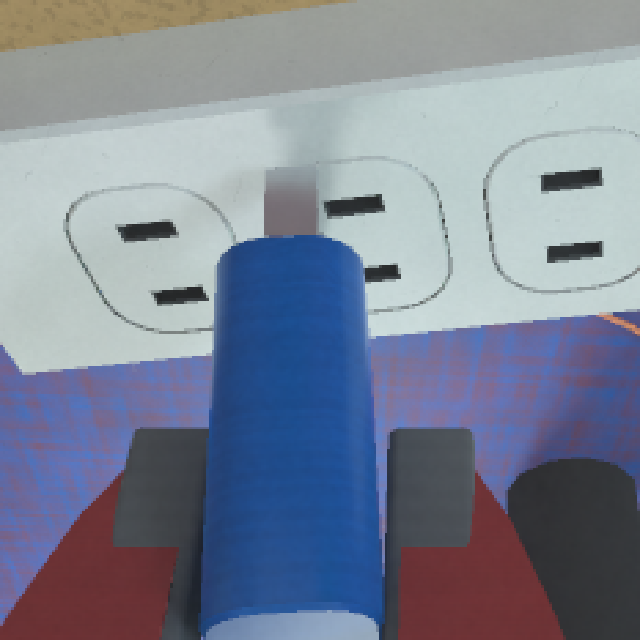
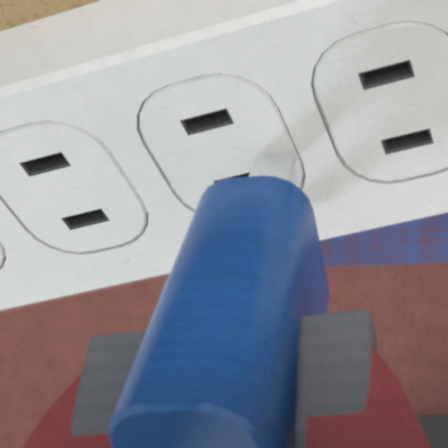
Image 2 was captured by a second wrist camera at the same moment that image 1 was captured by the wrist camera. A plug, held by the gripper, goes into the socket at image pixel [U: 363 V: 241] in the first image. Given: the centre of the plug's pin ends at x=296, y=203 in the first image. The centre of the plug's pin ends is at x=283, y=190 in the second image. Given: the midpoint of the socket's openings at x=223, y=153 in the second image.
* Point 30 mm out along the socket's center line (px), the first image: x=354, y=415
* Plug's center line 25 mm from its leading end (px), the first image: x=298, y=364
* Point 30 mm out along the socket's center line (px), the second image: x=200, y=294
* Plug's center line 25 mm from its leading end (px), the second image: x=257, y=289
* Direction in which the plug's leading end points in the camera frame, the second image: [0.10, -0.64, 0.76]
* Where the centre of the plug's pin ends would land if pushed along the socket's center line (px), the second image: x=284, y=184
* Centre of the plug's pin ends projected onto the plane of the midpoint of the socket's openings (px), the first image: x=297, y=197
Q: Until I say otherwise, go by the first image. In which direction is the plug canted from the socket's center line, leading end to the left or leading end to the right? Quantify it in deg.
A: 5° left
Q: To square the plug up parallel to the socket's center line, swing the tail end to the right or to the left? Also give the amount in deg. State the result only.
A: 5° left
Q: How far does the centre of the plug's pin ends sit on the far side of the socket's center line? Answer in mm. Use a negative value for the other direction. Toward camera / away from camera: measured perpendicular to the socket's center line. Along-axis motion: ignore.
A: -6.7
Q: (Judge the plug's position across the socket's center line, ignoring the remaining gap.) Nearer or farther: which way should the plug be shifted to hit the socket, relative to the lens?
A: Farther
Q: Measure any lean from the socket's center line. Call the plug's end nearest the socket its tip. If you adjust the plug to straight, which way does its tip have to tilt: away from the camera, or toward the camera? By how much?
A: Away from the camera, 7 degrees
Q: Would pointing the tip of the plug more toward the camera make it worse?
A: Yes
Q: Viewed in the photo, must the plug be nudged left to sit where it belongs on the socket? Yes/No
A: No
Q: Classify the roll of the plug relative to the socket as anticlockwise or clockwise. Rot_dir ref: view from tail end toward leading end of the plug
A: Clockwise
